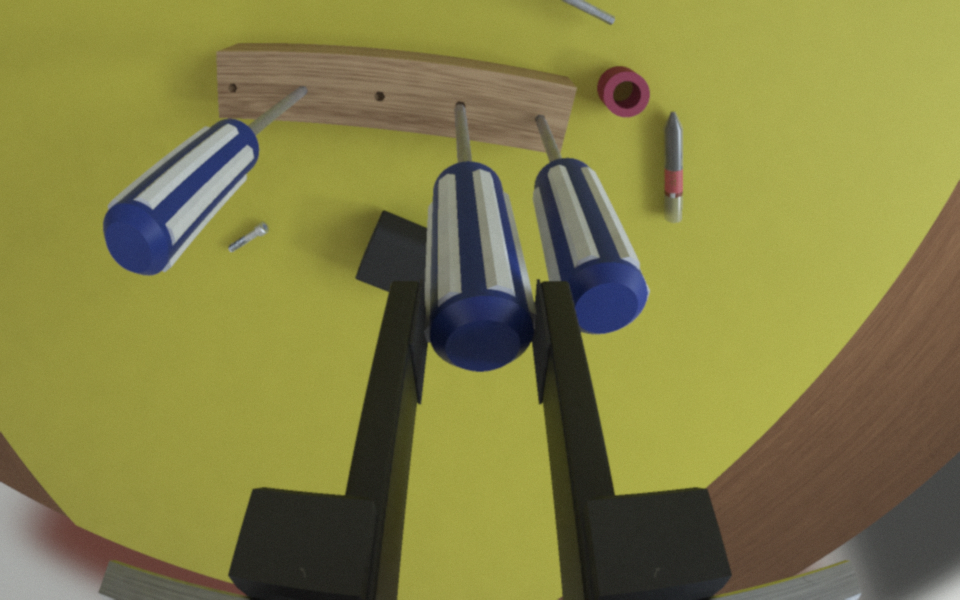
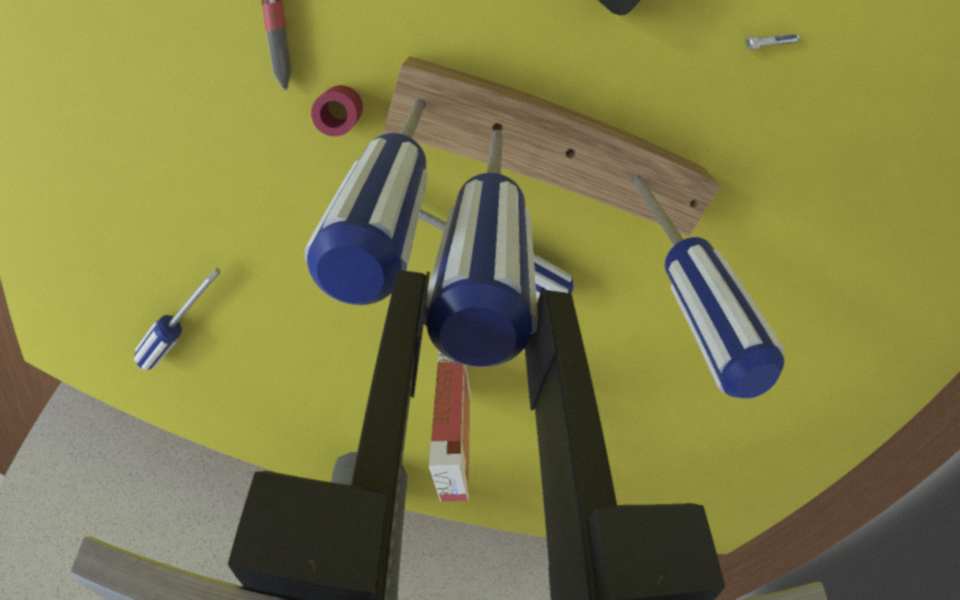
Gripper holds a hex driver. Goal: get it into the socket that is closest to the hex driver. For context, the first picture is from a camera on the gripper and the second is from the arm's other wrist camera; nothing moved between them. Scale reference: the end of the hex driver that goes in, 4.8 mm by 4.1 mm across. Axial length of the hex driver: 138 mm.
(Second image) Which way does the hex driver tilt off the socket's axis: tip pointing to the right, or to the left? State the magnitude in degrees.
right, 3.0°
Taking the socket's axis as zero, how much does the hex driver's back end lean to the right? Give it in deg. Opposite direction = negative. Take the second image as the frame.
-3.0
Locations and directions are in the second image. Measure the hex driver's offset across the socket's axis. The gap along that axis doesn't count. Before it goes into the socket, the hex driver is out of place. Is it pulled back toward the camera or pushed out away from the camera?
Pushed out
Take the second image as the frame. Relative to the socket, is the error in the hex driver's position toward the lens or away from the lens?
Away from the lens
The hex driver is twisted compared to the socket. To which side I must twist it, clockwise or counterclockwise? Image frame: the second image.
Clockwise
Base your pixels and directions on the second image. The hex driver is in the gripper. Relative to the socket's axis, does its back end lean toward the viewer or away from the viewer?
toward
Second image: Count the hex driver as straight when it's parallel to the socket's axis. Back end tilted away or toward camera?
toward
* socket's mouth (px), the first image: (460, 106)
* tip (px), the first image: (459, 108)
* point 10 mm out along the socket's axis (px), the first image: (459, 112)
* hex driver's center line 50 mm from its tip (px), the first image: (464, 154)
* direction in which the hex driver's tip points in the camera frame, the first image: [-0.07, -0.65, 0.75]
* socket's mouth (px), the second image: (497, 127)
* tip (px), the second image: (497, 134)
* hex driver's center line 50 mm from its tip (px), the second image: (493, 172)
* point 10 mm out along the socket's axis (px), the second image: (498, 134)
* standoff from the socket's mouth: 0.71 cm
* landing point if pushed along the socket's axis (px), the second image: (496, 129)
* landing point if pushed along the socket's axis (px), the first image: (460, 104)
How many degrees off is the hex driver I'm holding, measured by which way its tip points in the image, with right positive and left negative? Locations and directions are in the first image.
-4.2°
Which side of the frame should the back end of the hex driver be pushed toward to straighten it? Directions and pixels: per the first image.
Left
